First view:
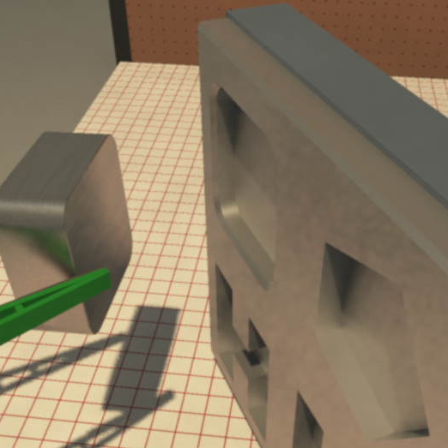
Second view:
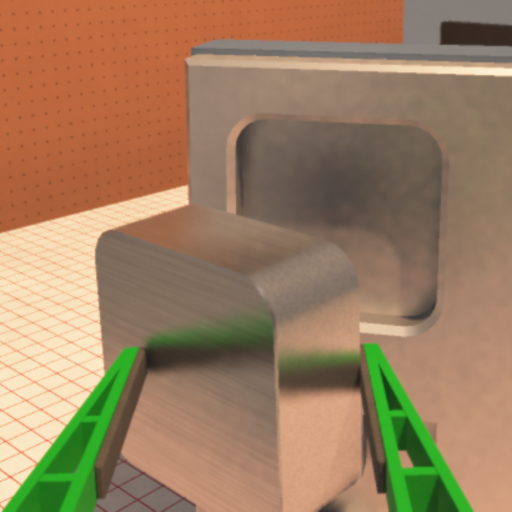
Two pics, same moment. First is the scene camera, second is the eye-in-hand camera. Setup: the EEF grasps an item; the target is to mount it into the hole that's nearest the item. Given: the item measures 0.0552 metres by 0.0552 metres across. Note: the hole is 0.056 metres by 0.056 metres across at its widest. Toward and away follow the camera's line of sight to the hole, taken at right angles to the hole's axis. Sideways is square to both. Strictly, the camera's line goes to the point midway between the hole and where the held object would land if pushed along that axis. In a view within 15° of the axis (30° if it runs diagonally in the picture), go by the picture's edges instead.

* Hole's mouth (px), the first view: [240, 188]
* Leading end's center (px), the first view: [104, 234]
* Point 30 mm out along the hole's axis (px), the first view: [158, 205]
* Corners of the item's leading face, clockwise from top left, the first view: [113, 125], [135, 251], [94, 345], [60, 211]
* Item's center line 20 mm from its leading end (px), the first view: [49, 231]
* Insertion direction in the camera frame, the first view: [0.92, -0.25, 0.29]
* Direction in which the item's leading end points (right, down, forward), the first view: [0.99, 0.07, -0.12]
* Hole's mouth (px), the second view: [333, 225]
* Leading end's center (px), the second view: [263, 339]
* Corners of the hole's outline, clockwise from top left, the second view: [232, 119], [442, 128], [435, 332], [235, 313]
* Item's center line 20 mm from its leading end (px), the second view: [195, 372]
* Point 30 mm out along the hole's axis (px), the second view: [311, 263]
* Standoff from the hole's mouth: 48.9 mm
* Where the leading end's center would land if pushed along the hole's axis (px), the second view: [309, 263]
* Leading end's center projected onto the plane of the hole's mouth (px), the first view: [233, 205]
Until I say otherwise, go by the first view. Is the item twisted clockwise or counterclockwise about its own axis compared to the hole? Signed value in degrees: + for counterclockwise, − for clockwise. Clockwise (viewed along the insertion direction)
1
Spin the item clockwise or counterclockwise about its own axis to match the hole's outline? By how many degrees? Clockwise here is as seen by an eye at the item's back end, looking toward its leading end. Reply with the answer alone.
Clockwise, 1°
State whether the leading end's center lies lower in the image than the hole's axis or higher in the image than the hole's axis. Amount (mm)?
Lower, 5.5 mm
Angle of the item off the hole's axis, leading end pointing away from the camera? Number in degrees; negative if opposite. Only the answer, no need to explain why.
-27
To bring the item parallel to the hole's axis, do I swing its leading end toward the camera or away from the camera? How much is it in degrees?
Away, 27°
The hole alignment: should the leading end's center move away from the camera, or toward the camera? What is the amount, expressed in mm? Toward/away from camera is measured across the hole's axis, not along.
Toward, 11.9 mm
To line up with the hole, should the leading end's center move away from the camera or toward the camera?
Toward
